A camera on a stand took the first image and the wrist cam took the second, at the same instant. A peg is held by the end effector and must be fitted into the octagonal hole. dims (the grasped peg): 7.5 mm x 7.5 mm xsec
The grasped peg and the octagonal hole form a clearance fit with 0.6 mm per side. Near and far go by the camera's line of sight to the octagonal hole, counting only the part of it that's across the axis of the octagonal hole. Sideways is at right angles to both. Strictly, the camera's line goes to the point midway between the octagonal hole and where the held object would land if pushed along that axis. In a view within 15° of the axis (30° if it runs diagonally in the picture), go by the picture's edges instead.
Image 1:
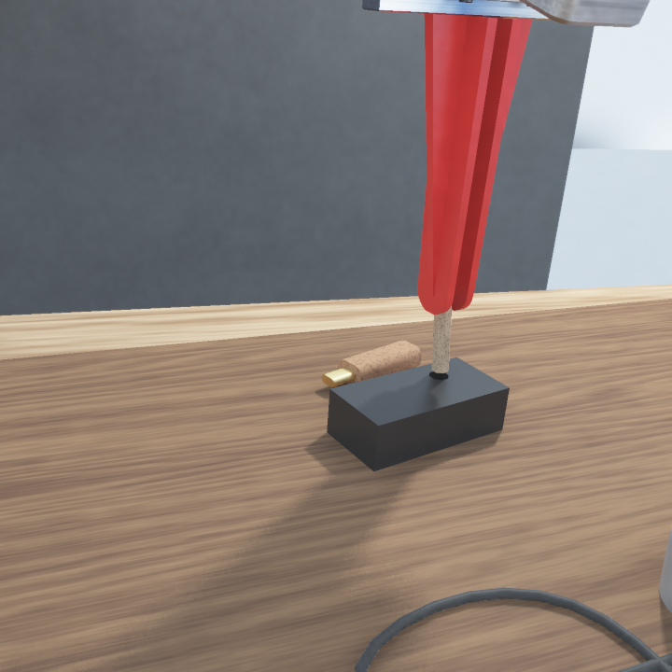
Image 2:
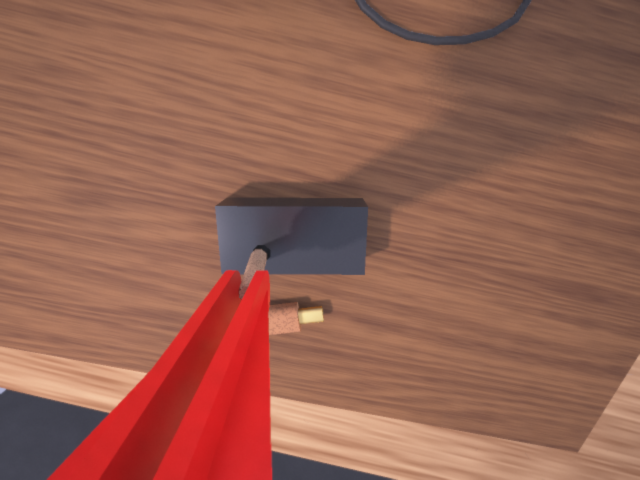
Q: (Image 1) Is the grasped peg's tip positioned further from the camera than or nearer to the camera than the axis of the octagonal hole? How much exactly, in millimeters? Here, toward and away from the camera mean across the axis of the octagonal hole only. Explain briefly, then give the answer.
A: Image 1: tip at (440, 369), octagonal hole at (438, 375)
Image 2: tip at (258, 256), octagonal hole at (261, 253)
Let g be the gap along the axis, d the offset away from image 1's camera, and s the offset to the right in image 1
s ≈ 0.2 mm
In image 1 it looks 2.6 mm out along the axis: 0.9 g + 0.43 d = 2.6
In image 2 it looks 1.9 mm out along the axis: 0.39 g + 0.88 d - 0.28 s = 1.9
Solving: g = 2.3 mm, d = 1.2 mm
Answer: further, 1.2 mm
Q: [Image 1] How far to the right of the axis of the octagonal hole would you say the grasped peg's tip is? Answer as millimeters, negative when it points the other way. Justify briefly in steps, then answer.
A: Tip at (440, 369), octagonal hole at (438, 375)
Gap along the axis ≈ 2.3 mm
Pushed straight in, it lands at (439, 374)
Its miss has a component of 0.5 px to the right
Scale that way ≈ 2.23 px/mm
Offset = 0.5 / 2.23 = 0.2 mm
Answer: 0.2
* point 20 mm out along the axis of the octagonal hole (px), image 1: (444, 335)
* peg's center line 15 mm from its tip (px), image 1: (441, 339)
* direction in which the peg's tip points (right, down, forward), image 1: [0.01, 0.92, 0.40]
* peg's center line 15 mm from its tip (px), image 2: (255, 269)
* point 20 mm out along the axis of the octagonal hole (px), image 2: (254, 269)
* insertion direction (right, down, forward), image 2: [0.00, -0.31, 0.95]
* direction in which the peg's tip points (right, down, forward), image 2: [-0.06, -0.36, 0.93]
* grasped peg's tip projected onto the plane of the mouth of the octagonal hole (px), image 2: (259, 254)
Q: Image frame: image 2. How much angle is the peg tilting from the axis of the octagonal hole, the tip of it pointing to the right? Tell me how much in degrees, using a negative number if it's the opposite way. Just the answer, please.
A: -4
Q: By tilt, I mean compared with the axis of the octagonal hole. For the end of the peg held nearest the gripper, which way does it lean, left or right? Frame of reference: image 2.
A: right
